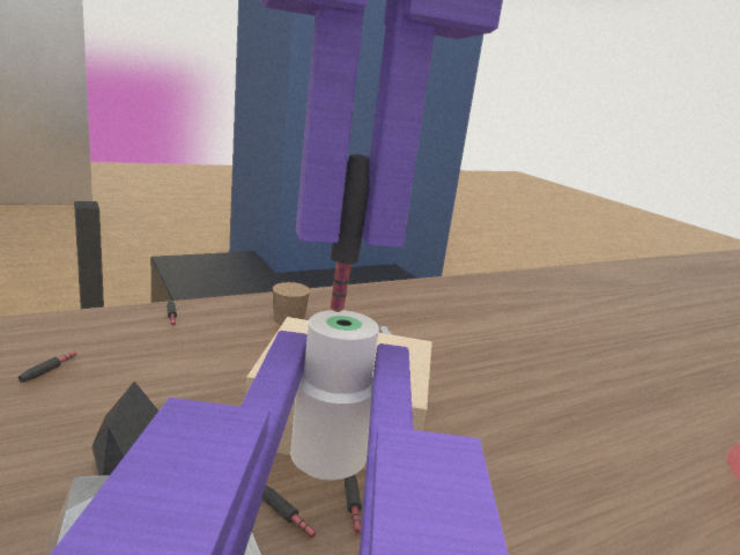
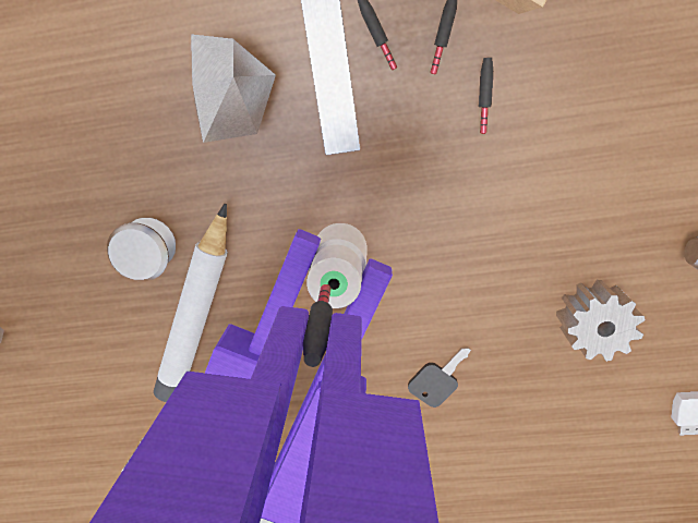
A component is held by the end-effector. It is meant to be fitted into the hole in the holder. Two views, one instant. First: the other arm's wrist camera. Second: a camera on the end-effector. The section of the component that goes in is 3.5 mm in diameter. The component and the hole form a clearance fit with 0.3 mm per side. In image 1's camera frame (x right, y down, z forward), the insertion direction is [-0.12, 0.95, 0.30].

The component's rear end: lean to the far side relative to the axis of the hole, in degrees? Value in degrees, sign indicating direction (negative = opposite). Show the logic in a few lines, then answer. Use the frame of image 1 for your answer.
If it were straight, the component would be seen about 68° from end-on
It's seen about 62° from end-on
Its rear end leans 68 - 62 = 6° to the near side, so its tip points to the far side
Answer: -6

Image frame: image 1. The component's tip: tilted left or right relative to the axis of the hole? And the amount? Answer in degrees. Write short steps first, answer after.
Tip at (336, 309)
30 mm back along its center line: (354, 194)
If it were straight, that would be at (350, 190)
The difference has a component of 4.2 px right
At about 4.35 px/mm, that's 4.2 / 4.35 = 1.0 mm
Its rear end leans asin(1.0 / 30) = 2° that way, so its tip points left
Answer: 2° left

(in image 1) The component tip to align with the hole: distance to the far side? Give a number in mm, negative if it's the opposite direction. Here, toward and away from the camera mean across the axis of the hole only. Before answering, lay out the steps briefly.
Image 1: tip at (336, 309), hole at (344, 323)
Image 2: tip at (325, 288), hole at (333, 283)
Let g be the gap along the axis, d the offset away from image 1's camera, and s the offset to the right in image 1
s ≈ -2.2 mm
In image 1 it looks 3.1 mm out along the axis: 0.92 g + 0.39 d = 3.1
In image 2 it looks 1.9 mm out along the axis: 0.37 g - 0.92 d + 0.15 s = 1.9
Solving: g = 3.8 mm, d = -0.9 mm
Answer: 0.9
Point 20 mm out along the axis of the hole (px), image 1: (353, 247)
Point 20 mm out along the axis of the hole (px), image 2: (329, 308)
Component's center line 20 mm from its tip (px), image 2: (319, 321)
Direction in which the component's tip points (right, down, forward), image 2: [0.06, -0.41, 0.91]
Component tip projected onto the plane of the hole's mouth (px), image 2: (326, 284)
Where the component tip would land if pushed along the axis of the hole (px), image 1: (335, 323)

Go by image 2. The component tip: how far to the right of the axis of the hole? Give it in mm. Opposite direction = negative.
-2.3

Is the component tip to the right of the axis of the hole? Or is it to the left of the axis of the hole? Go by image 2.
Left
